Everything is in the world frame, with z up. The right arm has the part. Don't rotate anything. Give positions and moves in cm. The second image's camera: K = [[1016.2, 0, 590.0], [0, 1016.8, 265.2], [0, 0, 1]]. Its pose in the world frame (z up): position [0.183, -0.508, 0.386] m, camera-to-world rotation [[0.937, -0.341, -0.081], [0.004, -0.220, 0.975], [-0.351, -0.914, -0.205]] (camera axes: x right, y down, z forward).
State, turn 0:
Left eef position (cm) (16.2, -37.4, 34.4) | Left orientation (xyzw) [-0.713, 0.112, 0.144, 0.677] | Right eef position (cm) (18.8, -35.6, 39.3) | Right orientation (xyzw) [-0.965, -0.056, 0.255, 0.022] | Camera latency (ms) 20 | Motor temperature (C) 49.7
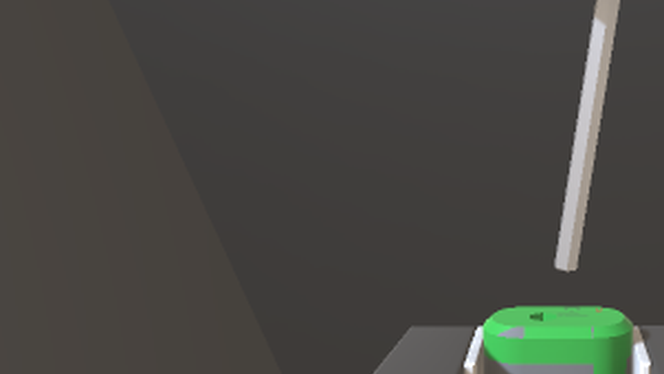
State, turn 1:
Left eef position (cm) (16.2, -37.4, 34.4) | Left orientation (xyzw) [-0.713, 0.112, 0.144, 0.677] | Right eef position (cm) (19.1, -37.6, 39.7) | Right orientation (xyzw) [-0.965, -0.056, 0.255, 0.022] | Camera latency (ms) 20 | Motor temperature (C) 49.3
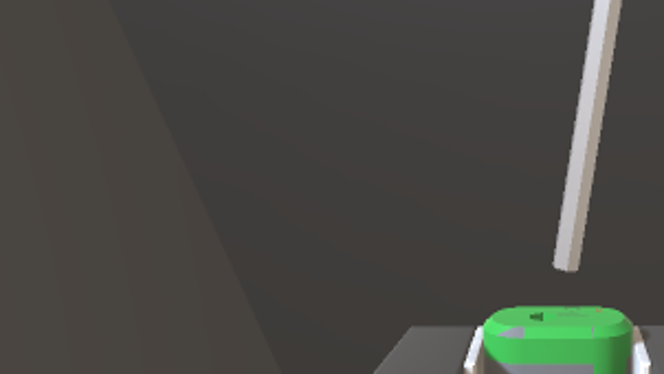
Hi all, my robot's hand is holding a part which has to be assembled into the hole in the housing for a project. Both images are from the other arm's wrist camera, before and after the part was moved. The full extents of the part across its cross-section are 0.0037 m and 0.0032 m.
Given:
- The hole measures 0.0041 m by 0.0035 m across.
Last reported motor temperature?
49.3 C
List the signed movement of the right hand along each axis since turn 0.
(0.3, -2.0, 0.4)
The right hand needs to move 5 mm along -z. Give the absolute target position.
(19.1, -37.6, 39.2)
